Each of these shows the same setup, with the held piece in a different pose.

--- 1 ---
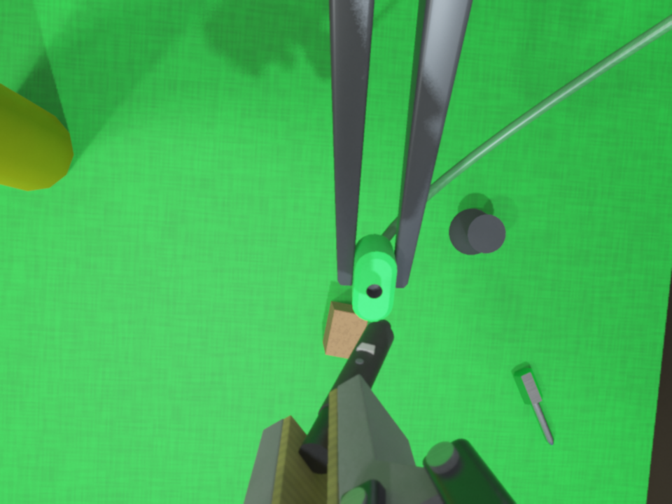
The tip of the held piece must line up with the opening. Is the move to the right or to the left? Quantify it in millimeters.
Left, 2 mm
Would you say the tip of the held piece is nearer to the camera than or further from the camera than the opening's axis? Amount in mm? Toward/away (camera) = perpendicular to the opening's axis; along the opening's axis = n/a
Further, 1 mm
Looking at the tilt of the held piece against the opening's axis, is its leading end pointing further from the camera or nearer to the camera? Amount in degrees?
Further, 4 degrees
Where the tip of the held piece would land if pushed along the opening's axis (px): (379, 293)

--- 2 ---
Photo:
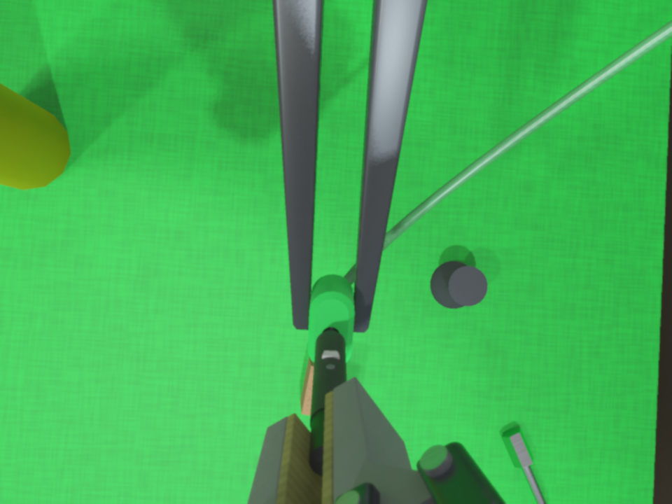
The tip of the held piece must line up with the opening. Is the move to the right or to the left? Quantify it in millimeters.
0 mm
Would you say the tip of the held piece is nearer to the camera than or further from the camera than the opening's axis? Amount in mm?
0 mm
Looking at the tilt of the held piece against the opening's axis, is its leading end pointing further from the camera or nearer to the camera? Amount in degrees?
0 degrees
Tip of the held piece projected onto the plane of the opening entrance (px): (330, 335)

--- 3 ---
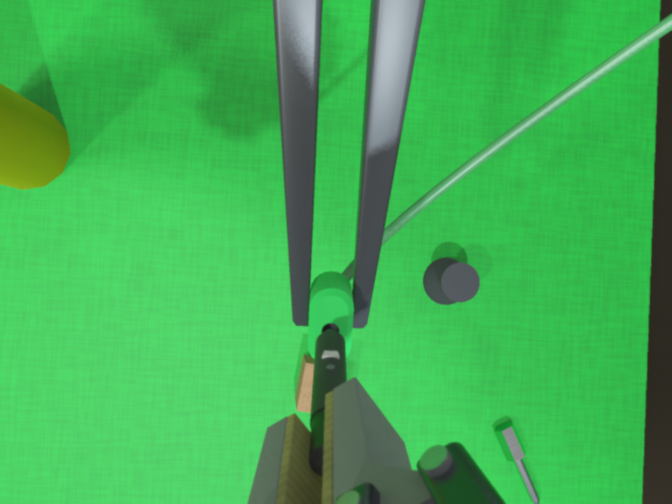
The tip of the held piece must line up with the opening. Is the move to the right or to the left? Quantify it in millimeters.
0 mm
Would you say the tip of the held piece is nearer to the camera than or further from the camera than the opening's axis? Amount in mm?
0 mm
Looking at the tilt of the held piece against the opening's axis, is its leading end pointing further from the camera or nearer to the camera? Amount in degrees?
0 degrees
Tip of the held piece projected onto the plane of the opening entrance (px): (330, 331)

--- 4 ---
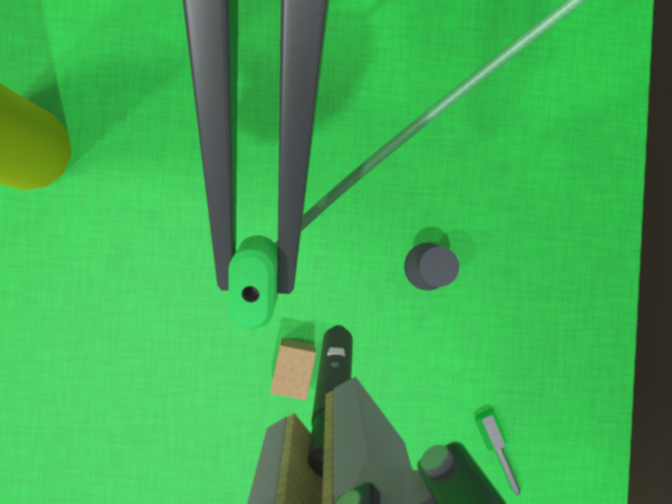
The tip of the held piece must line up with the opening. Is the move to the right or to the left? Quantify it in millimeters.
Left, 28 mm
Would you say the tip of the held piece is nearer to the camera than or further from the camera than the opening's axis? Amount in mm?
Further, 5 mm
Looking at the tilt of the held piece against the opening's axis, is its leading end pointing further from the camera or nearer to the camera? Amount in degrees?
Nearer, 2 degrees
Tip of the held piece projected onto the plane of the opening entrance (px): (338, 327)

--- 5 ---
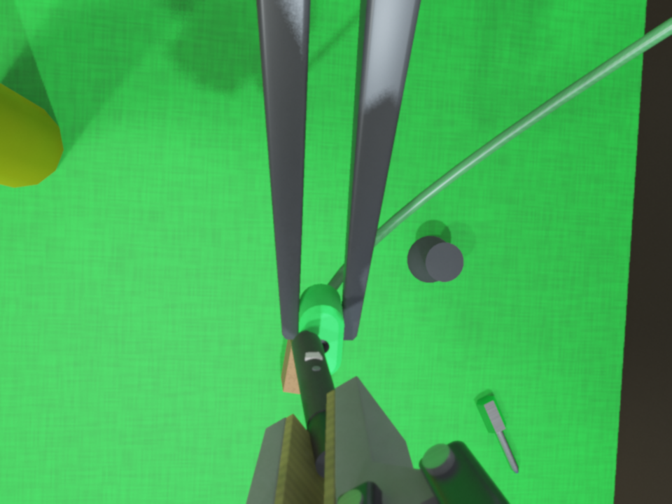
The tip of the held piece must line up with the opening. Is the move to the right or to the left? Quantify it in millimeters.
Right, 5 mm
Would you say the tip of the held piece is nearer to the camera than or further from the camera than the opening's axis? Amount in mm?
Nearer, 4 mm
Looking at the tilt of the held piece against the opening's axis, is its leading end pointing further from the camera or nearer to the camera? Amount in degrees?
Further, 4 degrees
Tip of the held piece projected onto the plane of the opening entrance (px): (304, 335)

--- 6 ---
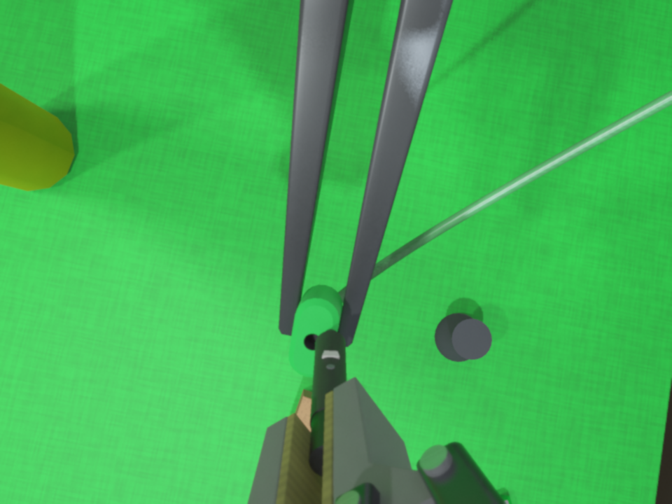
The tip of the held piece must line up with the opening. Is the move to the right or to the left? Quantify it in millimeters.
Left, 5 mm
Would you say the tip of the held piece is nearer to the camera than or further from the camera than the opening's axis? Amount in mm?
Nearer, 4 mm
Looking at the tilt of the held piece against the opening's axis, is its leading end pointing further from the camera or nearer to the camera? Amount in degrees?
Nearer, 4 degrees
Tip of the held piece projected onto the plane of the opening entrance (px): (330, 335)

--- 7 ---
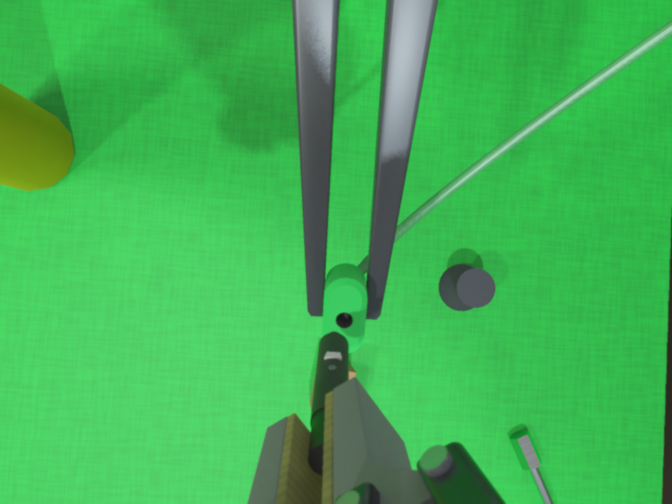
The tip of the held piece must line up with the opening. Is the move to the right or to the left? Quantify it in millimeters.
Right, 3 mm
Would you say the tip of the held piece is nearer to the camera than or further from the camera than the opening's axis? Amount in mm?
Further, 2 mm
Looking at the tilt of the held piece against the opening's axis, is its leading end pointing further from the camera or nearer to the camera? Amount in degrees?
0 degrees
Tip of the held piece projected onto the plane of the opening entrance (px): (334, 327)

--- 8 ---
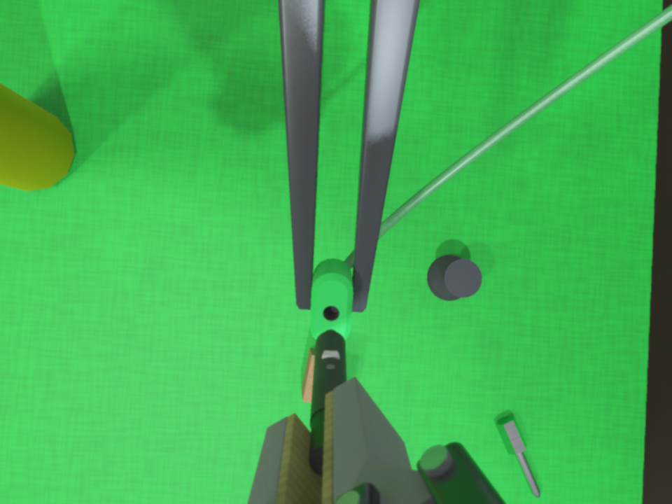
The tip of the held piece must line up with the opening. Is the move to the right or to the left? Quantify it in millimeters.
0 mm
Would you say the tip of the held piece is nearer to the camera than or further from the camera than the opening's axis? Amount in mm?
0 mm
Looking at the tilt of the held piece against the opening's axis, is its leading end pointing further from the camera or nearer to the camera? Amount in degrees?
0 degrees
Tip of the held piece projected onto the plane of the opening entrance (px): (331, 313)
